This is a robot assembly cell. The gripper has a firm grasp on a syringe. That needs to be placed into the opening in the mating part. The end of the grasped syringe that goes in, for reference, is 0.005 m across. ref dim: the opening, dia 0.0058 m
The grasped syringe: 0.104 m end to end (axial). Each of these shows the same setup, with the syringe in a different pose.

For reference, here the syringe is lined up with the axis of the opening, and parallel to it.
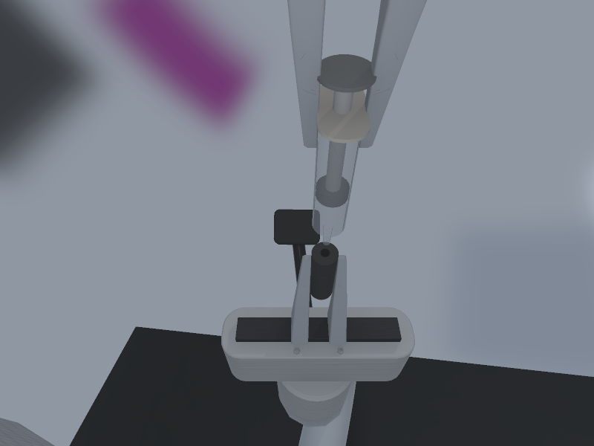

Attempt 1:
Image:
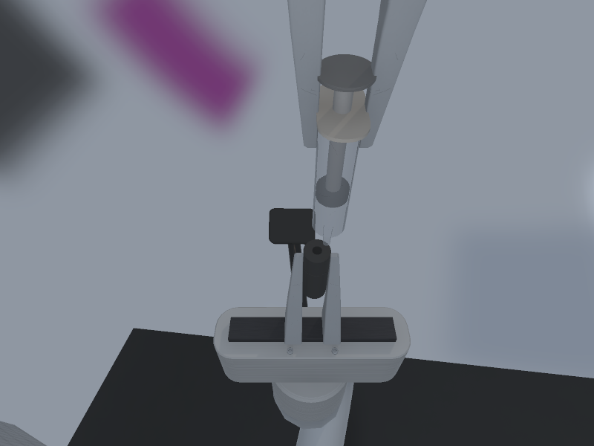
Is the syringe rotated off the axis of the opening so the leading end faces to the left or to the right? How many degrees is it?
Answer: 0.0°

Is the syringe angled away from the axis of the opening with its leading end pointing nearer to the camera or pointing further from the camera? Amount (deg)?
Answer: 0.0°

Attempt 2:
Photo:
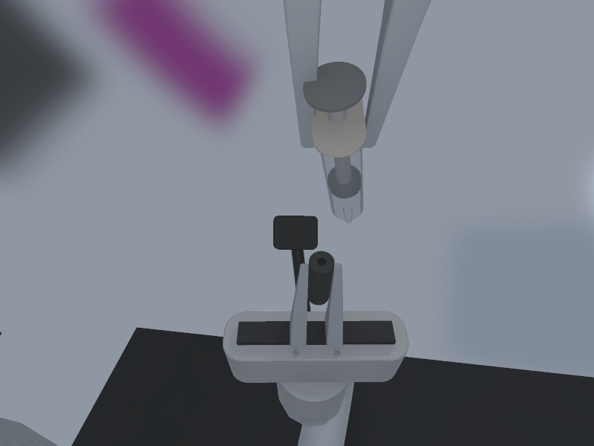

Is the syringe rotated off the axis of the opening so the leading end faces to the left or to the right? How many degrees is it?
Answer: Right, 7.7°

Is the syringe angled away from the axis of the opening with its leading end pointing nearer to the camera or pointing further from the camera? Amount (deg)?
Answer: Further, 12.8°

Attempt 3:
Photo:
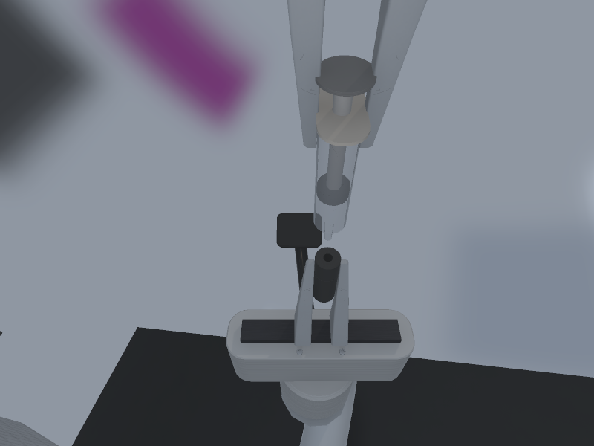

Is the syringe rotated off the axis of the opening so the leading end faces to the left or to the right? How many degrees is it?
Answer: Right, 0.4°

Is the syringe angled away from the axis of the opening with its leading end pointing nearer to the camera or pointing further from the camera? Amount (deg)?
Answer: Further, 2.6°

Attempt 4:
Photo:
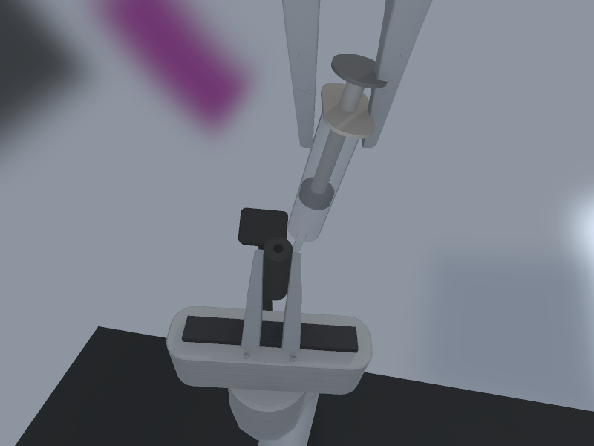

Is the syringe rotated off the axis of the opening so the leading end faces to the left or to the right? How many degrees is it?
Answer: Left, 7.5°

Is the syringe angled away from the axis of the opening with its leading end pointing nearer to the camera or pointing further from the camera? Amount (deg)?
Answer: Nearer, 3.7°

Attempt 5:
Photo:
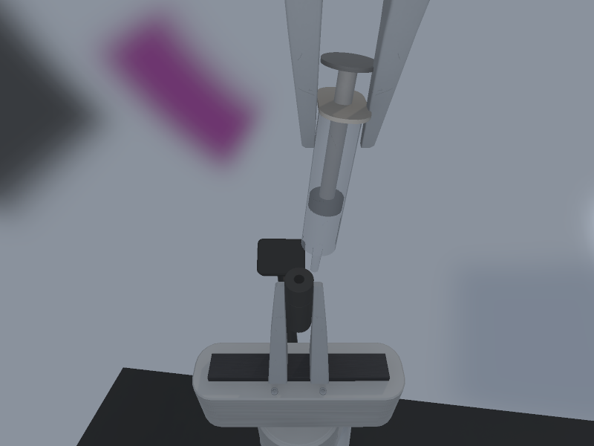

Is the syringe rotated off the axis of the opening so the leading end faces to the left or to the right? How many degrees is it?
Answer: Left, 4.9°

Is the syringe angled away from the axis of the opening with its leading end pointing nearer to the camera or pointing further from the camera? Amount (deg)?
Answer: Nearer, 10.1°

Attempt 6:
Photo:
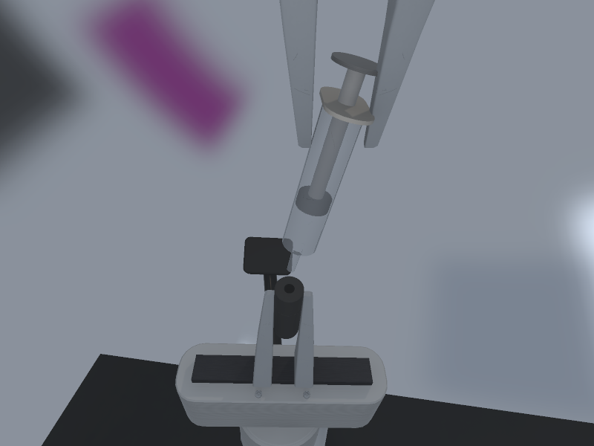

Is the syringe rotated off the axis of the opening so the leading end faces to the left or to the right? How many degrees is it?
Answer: Left, 10.2°

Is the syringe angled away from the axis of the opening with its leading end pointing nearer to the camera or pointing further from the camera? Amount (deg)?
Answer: Nearer, 13.8°

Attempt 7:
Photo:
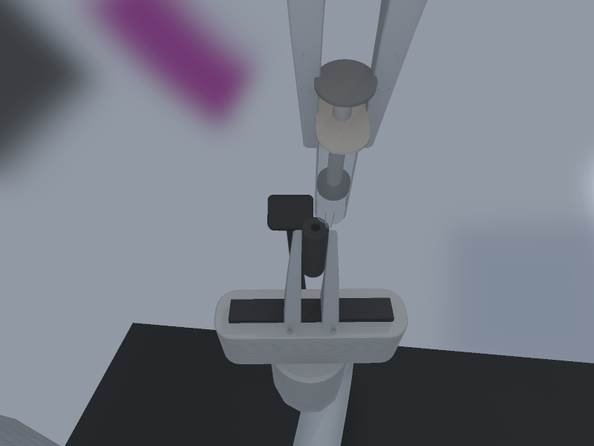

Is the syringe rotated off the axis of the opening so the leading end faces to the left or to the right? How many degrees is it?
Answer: Right, 0.3°

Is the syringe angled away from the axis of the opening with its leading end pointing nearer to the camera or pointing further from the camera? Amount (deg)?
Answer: Further, 9.0°
